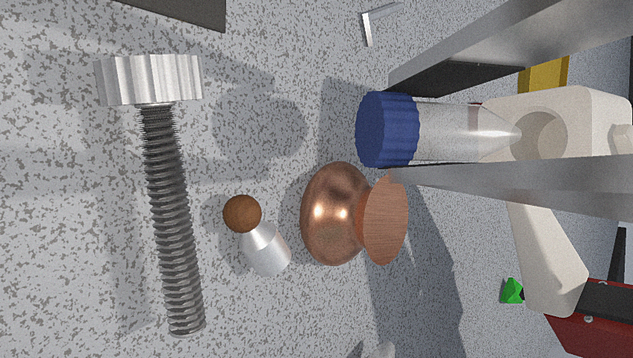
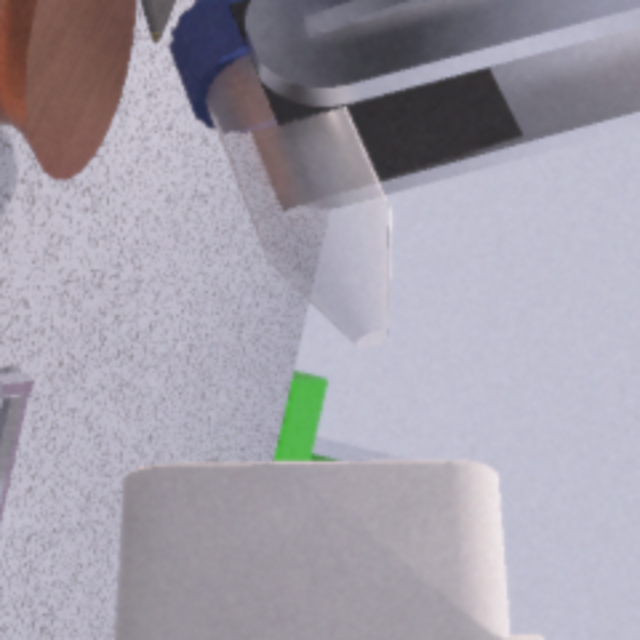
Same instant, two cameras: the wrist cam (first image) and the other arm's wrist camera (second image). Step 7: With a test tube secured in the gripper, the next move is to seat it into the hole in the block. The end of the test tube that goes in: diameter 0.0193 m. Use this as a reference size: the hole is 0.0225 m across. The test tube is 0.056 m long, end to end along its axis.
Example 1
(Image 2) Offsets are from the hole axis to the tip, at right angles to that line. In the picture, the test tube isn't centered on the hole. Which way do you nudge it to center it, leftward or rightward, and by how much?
Leftward, 6.6 mm

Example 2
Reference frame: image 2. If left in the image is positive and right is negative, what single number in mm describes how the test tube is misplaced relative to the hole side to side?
-6.6 mm

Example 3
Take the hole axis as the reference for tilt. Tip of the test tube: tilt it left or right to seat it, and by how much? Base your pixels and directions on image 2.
Left by 19°

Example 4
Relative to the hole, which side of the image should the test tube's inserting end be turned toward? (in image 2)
Left

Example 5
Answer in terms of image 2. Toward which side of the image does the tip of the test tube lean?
Right
